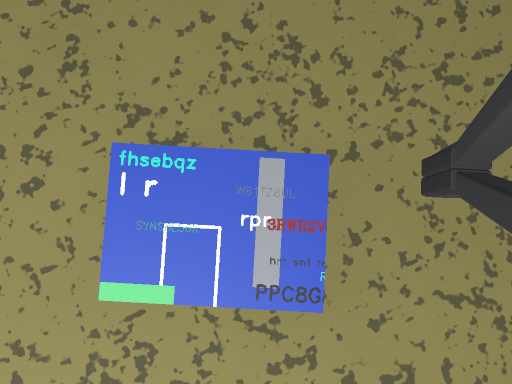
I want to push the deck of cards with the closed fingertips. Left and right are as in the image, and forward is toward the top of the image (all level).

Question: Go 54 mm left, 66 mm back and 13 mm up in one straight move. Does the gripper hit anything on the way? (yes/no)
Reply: no
